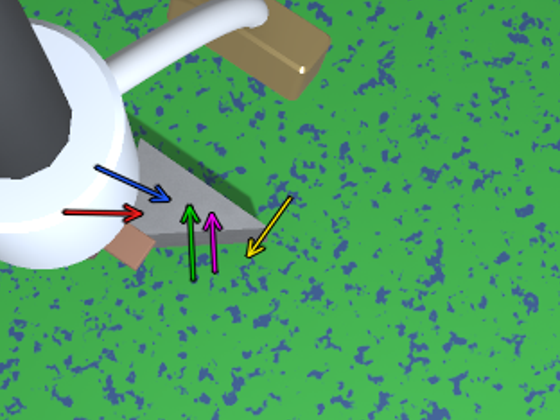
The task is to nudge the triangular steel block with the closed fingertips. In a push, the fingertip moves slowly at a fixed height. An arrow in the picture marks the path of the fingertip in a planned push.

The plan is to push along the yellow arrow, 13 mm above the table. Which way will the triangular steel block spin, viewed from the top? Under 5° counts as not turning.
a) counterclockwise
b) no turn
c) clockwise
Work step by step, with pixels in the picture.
The push goes from [290, 198] to [248, 255].
In the picture, it goes mostly down.
The center of mass is at [174, 208].
The push's line passes right of the center of mass.
Pushing down, right of the center of mass, turns it clockwise.
Answer: c
